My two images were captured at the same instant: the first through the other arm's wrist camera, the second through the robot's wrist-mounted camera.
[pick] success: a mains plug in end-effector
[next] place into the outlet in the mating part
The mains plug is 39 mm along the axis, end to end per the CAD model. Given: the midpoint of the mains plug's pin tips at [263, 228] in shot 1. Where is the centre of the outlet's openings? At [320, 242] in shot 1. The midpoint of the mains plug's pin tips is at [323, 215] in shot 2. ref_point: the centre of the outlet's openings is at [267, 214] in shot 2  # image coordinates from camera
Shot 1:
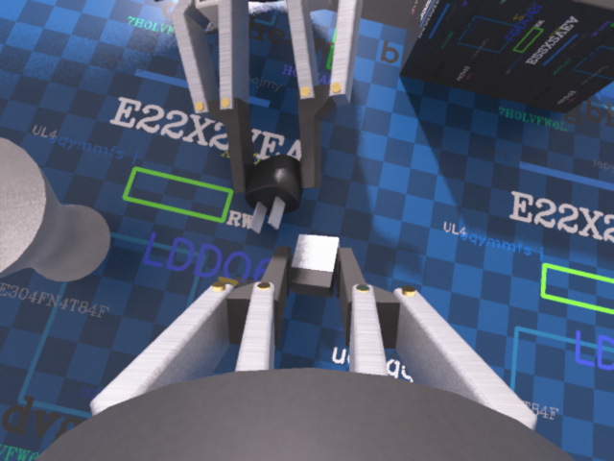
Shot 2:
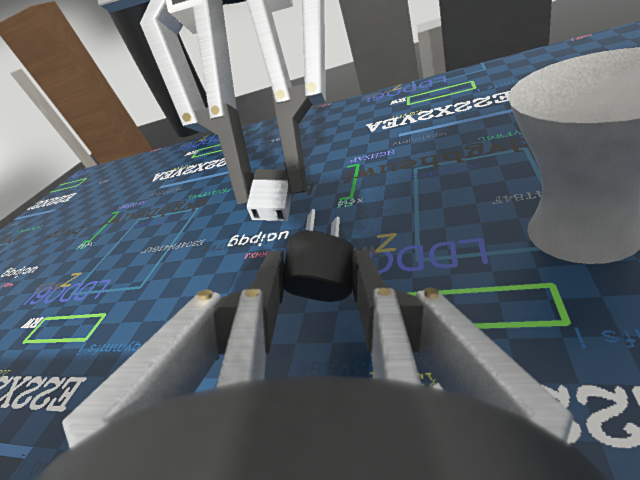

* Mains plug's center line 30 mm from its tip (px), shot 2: [318, 271]

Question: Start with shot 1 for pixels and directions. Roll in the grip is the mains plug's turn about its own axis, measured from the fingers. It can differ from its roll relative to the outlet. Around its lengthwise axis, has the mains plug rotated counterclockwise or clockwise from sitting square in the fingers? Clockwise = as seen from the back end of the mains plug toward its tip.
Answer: Clockwise
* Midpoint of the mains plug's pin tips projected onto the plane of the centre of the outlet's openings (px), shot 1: [262, 232]
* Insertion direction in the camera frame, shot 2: [0.09, -0.86, 0.51]

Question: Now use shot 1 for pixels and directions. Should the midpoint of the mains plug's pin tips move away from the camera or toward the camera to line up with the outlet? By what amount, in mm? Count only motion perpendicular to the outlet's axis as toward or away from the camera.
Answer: Toward, 5.5 mm

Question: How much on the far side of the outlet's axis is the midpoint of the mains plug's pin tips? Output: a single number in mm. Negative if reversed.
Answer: 5.5
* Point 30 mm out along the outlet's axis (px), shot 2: [257, 267]
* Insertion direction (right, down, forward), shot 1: [-0.20, 0.83, -0.52]
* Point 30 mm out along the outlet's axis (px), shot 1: [330, 194]

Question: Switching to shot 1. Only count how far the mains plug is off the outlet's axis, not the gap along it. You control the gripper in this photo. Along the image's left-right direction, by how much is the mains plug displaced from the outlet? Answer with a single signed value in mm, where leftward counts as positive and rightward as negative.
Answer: +28.6 mm

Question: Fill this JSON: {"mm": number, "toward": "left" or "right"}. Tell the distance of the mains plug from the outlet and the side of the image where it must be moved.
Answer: {"mm": 28.6, "toward": "right"}
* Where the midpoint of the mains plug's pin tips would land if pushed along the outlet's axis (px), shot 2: [324, 211]
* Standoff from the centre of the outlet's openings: 2.5 mm

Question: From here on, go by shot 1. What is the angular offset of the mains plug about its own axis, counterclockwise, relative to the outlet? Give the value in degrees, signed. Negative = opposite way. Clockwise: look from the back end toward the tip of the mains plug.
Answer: -26

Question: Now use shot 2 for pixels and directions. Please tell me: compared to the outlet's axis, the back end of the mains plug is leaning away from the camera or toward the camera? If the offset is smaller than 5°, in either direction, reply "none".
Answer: none

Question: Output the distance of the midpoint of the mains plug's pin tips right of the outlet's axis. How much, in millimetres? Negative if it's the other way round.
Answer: 27.4
